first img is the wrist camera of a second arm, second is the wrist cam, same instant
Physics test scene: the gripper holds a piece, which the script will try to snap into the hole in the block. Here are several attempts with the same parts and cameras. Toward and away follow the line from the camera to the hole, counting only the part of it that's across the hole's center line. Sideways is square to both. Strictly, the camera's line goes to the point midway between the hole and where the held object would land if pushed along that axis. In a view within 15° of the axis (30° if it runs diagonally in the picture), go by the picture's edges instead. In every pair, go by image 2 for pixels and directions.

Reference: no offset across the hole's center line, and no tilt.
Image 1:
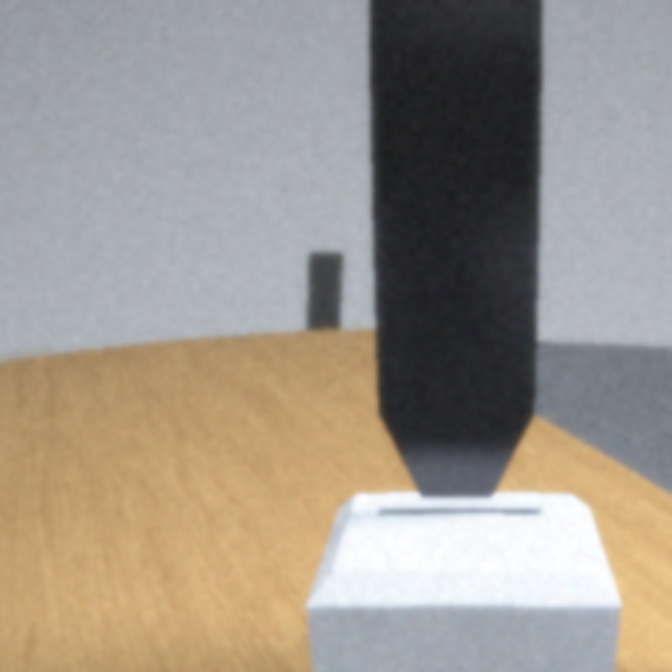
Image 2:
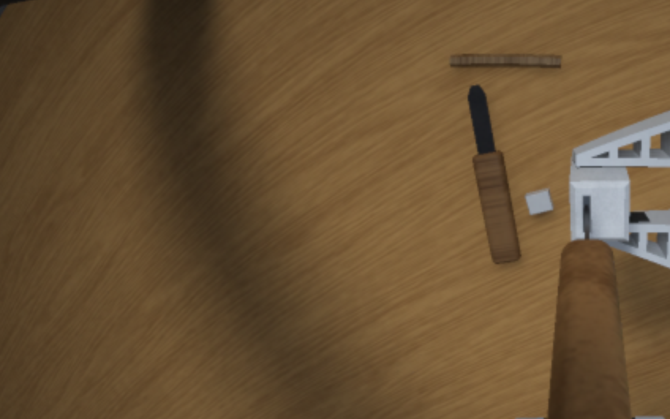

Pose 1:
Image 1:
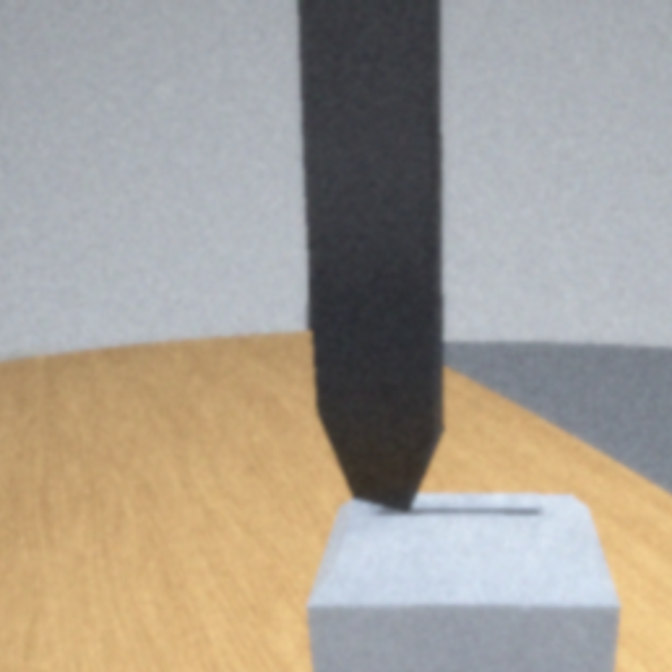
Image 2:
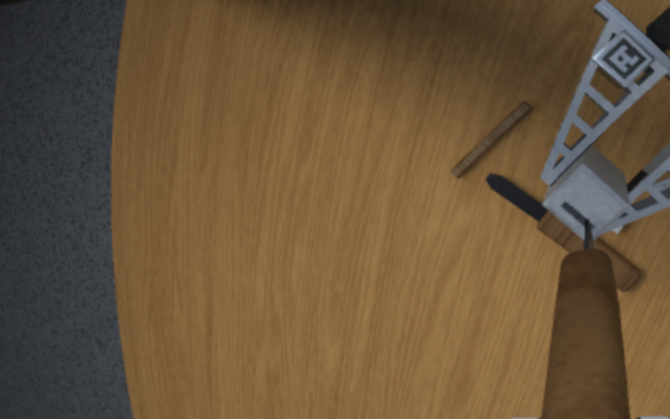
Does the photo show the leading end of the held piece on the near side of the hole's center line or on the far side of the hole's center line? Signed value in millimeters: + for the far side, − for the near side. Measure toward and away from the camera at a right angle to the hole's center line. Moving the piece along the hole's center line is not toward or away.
4.6
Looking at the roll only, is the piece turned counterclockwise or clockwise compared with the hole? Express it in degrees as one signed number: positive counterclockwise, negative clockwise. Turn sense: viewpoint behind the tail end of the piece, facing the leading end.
-36

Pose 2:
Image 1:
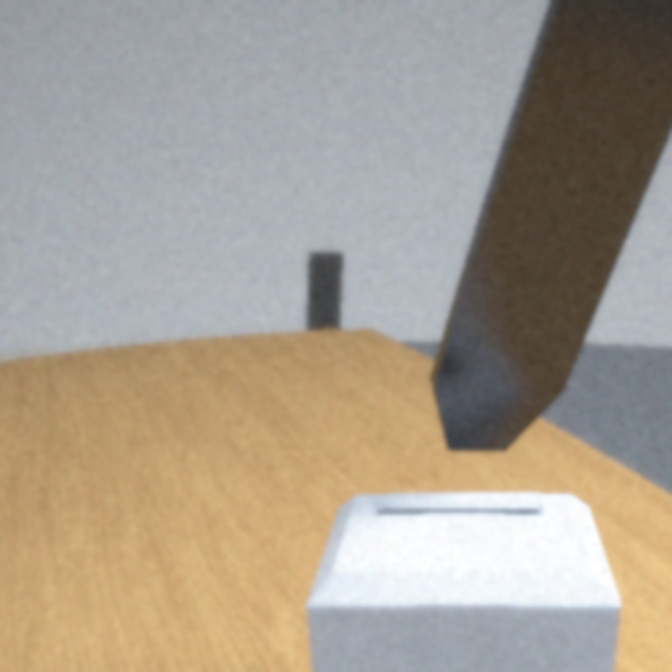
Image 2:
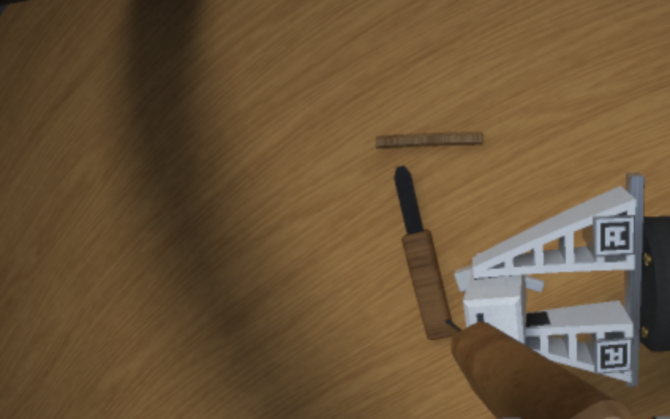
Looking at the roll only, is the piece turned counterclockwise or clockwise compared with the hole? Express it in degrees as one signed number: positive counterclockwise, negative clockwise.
21

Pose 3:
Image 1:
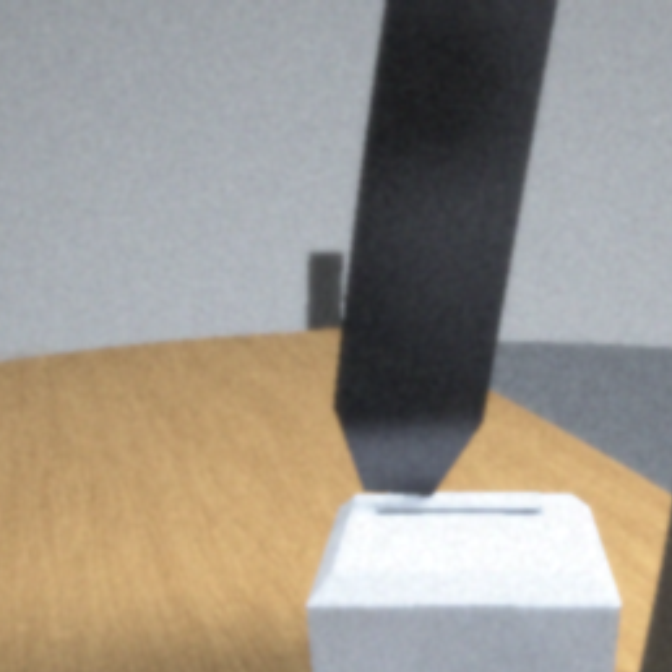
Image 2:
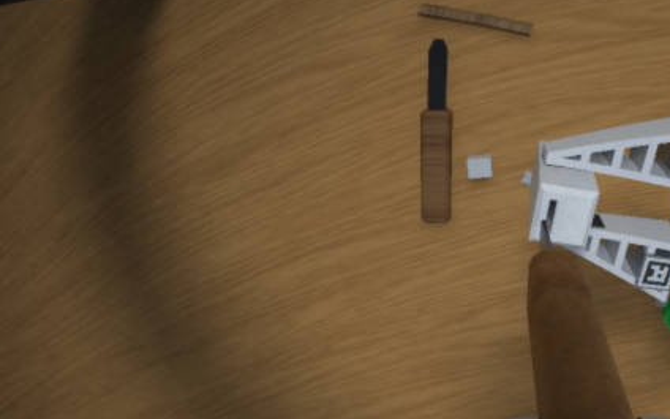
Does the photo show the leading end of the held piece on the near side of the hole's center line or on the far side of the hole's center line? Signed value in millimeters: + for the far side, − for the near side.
4.8
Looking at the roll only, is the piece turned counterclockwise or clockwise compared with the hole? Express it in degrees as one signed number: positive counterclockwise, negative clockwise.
6

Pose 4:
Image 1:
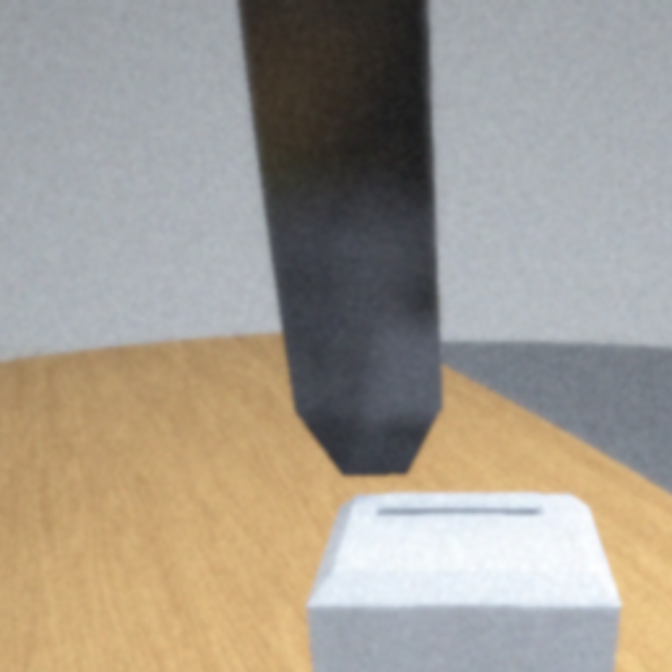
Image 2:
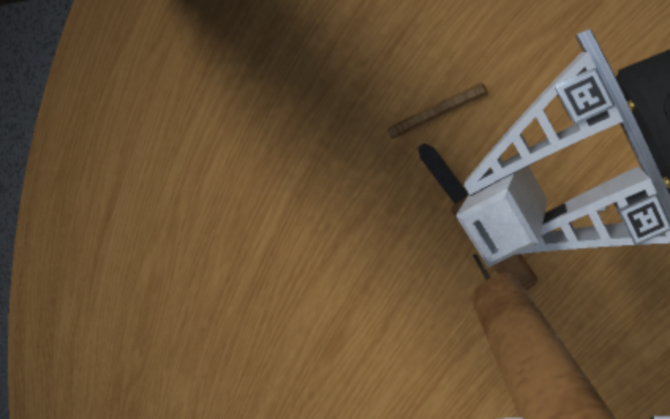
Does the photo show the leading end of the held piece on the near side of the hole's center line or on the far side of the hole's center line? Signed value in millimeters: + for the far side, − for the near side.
10.2
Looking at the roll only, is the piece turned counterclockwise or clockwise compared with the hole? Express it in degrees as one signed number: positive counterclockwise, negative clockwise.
-1
